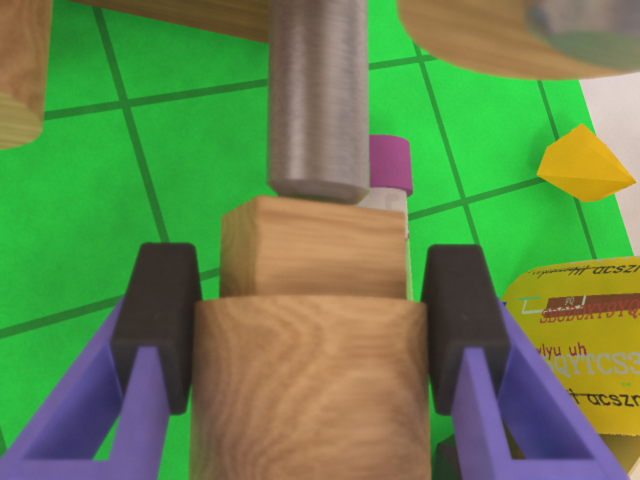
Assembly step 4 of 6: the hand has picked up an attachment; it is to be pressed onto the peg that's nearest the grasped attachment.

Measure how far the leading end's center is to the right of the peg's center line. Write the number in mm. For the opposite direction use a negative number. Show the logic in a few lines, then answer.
Leading end at [312, 214], peg at [318, 199]
Gap along the axis ≈ 2.0 mm
Pushed straight on, it lands at [312, 203]
Its miss has a component of 6.5 px to the left
Scale that way ≈ 5.82 px/mm
Offset = 6.5 / 5.82 = 1.1 mm
Final answer: -1.1
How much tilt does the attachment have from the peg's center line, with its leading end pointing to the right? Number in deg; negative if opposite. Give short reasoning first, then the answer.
Leading end at [312, 214]
30 mm back along its center line: [311, 391]
If it were straight, that would be at [311, 391]
The difference has a component of 0.0 px to the left
At about 6.05 px/mm, that's 0.0 / 6.05 = 0.0 mm
Its tail end leans asin(0.0 / 30) = 0° that way
Final answer: 0
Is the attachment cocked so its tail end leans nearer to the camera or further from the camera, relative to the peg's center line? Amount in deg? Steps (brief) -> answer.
If it were straight, the attachment would be seen about 78° from end-on
It's seen about 78° from end-on
Its tail end leans 78 - 78 = 0°
Final answer: 0°
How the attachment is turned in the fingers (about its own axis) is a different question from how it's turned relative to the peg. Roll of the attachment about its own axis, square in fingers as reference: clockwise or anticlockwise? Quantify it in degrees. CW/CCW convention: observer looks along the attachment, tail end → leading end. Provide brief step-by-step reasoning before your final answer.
Across its leading end, its midline runs from [237, 205] to [379, 221]
Square in the fingers, that would run from [232, 213] to [391, 214]
So it's rolled about 26° clockwise
Final answer: Clockwise, 26°
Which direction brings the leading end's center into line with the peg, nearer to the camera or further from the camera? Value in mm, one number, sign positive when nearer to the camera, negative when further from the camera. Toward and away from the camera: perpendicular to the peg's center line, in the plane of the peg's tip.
+2.5
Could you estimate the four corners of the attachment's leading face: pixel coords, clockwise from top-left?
[219, 216], [258, 193], [408, 212], [354, 230]
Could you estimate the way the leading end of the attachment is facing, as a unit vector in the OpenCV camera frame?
[0.00, -0.98, 0.18]
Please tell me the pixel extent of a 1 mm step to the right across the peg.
5.9
